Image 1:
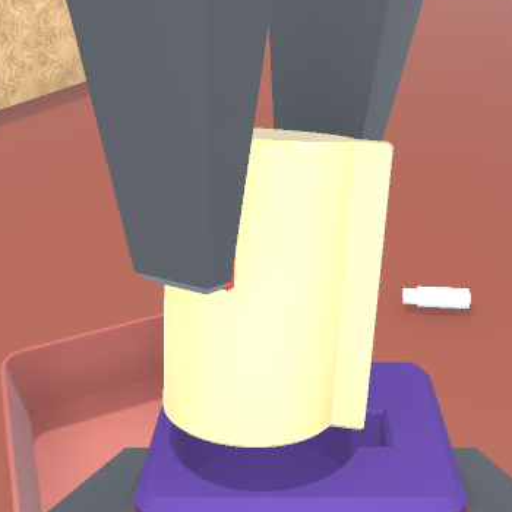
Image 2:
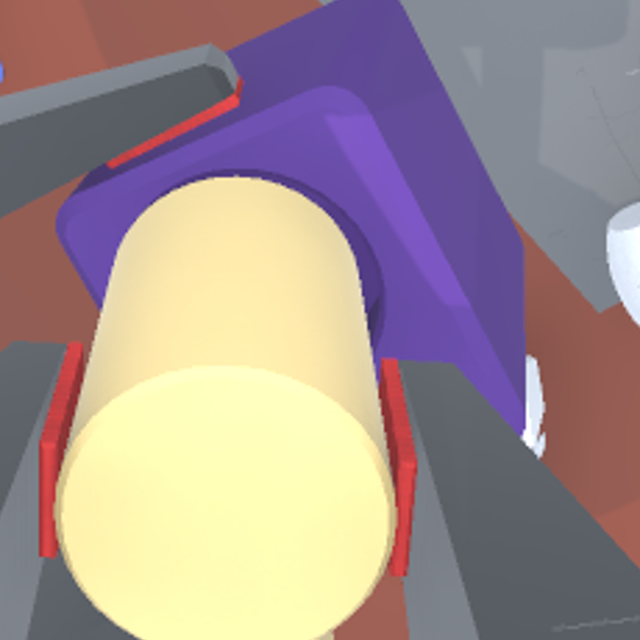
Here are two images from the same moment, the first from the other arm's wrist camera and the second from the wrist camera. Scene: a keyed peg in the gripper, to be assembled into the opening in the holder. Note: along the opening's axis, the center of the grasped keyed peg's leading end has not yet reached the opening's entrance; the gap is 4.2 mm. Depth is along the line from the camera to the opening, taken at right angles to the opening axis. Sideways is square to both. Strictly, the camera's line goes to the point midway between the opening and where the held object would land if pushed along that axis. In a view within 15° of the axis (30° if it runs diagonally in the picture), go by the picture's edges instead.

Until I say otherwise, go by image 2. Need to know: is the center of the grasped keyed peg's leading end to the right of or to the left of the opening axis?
left
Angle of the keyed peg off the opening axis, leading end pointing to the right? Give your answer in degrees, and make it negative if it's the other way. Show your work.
Leading end at (235, 290)
50 mm back along its center line: (224, 511)
If it were straight, that would be at (136, 514)
The difference has a component of 80.4 px to the right
At about 10.14 px/mm, that's 80.4 / 10.14 = 7.9 mm
Its rear end leans asin(7.9 / 50) = 9° that way, so its leading end points to the left
Answer: -9
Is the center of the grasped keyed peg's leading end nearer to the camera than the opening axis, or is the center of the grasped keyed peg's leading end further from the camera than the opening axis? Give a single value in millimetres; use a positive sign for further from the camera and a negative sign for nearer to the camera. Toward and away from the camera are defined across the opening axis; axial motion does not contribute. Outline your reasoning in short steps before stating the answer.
Image 2: leading end at (235, 290), opening at (249, 295)
Image 1: leading end at (251, 407), opening at (266, 426)
Let g be the gap along the axis, d the offset away from image 2's camera, and s the offset to the right in image 2
s ≈ -2.0 mm
In image 2 it looks 0.2 mm out along the axis: 0.48 g + 0.88 d + 0.01 s = 0.2
In image 1 it looks 3.6 mm out along the axis: 0.81 g - 0.47 d + 0.36 s = 3.6
Solving: g = 4.2 mm, d = -2.0 mm
Answer: -2.0
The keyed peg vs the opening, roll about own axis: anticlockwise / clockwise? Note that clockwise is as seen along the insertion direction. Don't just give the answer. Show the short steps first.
Across its leading end, its midline runs from (125, 323) to (346, 256)
Matched to the opening, that would run from (133, 338) to (339, 240)
So it's rolled about 9° clockwise
Answer: clockwise
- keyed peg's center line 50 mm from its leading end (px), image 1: (263, 144)
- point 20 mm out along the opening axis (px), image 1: (264, 337)
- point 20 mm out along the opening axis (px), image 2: (219, 367)
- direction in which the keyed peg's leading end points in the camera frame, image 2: [0.04, -0.28, 0.96]
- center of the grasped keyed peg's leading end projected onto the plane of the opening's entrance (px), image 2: (241, 276)
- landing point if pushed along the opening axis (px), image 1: (251, 425)
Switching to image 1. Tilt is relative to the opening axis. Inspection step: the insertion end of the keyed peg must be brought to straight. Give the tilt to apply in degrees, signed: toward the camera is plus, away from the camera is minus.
-9°
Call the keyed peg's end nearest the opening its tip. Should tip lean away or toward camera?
away
